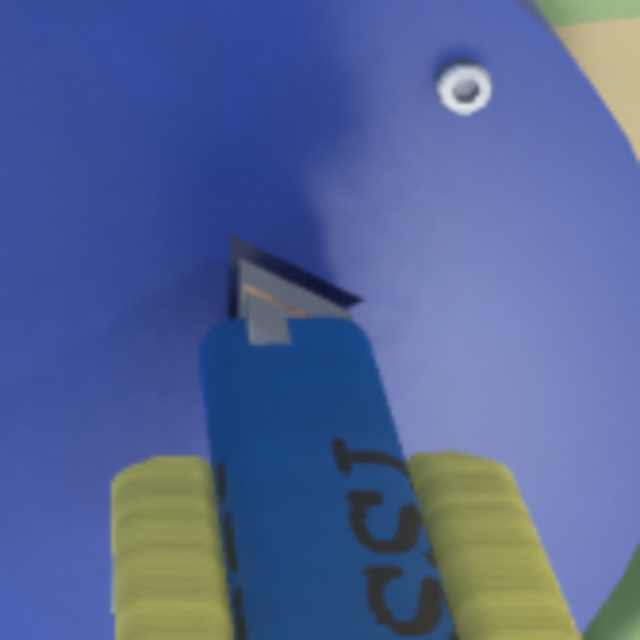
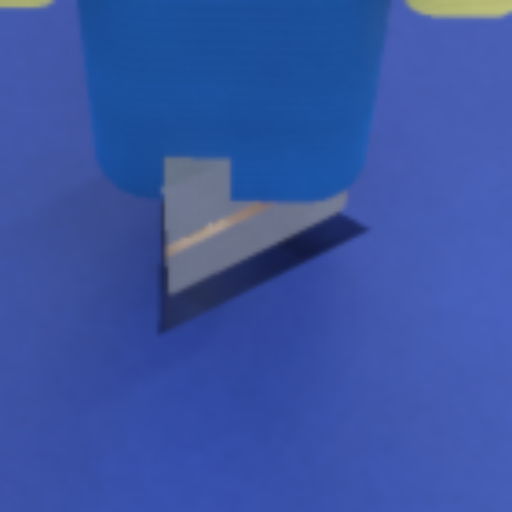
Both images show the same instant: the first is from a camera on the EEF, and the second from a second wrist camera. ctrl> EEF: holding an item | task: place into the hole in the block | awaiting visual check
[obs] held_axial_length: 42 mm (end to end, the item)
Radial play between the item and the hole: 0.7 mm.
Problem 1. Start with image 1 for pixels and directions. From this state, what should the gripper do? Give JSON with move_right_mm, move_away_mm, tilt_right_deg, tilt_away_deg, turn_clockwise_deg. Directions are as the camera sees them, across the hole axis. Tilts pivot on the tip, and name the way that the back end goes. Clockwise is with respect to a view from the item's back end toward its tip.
{"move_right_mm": 0.1, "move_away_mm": 0.1, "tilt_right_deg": 0, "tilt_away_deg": 0, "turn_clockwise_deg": 0}

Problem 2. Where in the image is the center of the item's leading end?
(275, 311)

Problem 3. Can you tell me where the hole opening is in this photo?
(274, 301)

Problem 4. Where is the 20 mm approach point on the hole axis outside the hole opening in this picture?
(313, 486)

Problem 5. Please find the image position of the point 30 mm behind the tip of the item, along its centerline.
(341, 625)

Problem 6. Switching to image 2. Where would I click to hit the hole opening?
(231, 226)

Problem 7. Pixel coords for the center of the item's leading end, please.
(229, 209)

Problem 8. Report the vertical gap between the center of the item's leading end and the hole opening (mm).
1.3 mm

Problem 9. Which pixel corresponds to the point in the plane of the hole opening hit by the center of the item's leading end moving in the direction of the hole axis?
(229, 225)

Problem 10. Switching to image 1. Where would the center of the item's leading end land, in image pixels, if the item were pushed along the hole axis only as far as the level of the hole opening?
(273, 301)
